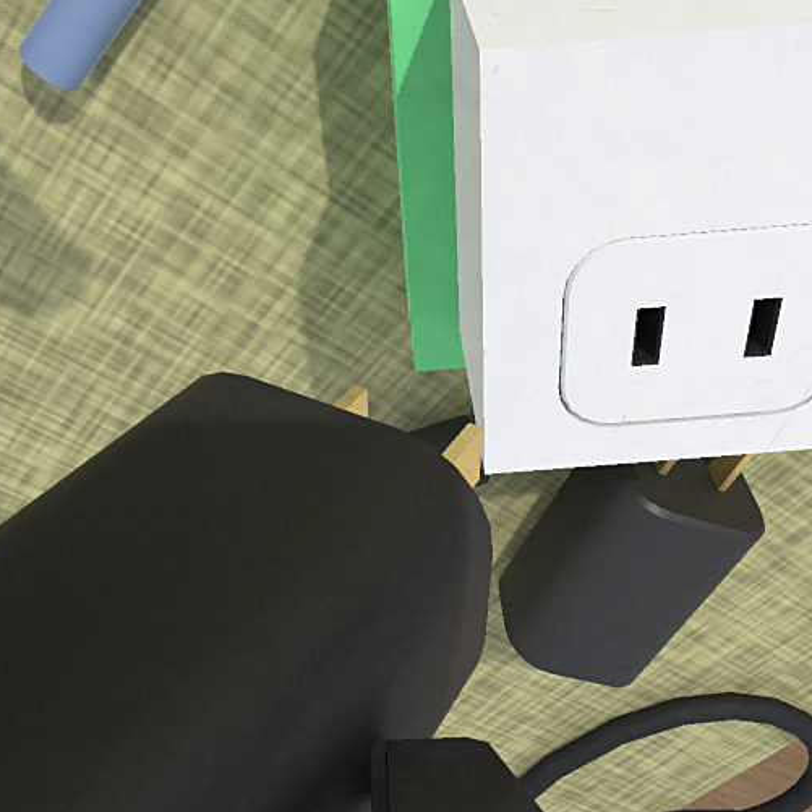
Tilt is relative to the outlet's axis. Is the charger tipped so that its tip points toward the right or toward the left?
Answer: Its tip points toward the right.
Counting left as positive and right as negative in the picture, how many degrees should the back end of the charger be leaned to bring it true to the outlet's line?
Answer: -29°
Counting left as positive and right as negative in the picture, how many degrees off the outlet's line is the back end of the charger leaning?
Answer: 29°
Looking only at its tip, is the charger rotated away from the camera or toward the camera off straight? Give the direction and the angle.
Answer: Away from the camera, 16°
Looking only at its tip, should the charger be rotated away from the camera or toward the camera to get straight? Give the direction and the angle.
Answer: Toward the camera, 16°
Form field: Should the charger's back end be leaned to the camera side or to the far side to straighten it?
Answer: The back end should be leaned 16° to the far side.
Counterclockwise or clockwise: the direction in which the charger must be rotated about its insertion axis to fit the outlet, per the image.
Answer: counterclockwise
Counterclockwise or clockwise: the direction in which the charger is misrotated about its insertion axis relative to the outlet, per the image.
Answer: clockwise
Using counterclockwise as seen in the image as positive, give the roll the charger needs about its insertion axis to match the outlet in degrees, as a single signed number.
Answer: 3
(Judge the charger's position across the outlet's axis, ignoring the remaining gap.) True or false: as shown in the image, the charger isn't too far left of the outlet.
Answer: False
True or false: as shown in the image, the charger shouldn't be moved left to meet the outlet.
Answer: True
